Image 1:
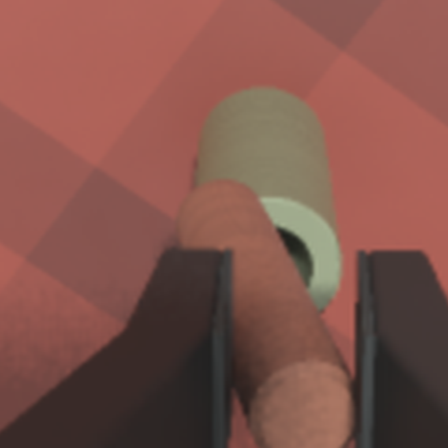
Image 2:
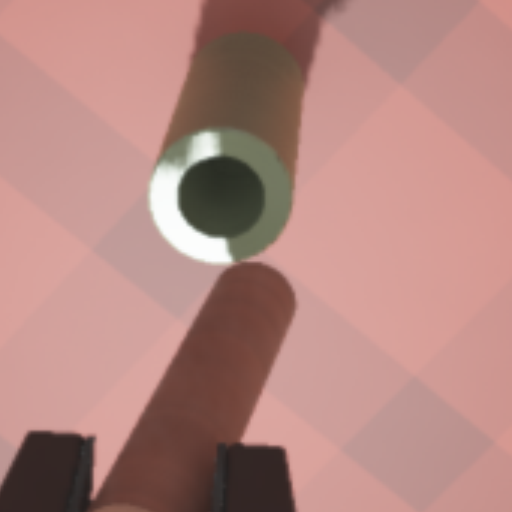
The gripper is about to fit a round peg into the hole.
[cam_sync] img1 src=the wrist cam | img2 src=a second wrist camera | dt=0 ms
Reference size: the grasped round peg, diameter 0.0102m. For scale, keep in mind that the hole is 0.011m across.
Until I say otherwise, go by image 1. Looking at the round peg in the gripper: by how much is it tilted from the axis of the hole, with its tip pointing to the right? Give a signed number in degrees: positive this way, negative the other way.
-9

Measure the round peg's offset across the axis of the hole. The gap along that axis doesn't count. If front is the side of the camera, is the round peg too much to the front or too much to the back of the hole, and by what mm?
Too much to the front, 9.3 mm.

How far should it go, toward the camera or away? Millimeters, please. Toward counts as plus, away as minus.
-9.3 mm

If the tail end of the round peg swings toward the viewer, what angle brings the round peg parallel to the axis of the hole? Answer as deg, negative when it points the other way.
-1

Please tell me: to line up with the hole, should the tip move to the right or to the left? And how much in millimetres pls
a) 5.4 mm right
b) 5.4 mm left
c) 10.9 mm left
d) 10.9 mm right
a

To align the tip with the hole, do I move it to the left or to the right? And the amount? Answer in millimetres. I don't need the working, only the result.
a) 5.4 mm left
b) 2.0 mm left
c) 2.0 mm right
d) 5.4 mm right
d
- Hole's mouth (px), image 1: [267, 268]
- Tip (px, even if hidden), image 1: [219, 219]
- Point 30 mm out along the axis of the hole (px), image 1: [272, 386]
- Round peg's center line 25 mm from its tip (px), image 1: [258, 306]
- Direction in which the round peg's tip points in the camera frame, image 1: [-0.20, -0.30, 0.93]
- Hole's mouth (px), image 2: [220, 197]
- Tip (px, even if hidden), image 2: [255, 297]
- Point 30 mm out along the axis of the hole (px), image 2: [195, 311]
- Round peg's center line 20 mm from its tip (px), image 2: [213, 384]
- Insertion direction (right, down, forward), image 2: [-0.01, -0.23, 0.97]
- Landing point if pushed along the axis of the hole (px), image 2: [259, 270]
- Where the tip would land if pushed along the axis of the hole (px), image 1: [220, 195]

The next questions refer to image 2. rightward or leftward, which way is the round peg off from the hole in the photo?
rightward

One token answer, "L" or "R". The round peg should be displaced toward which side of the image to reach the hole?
L
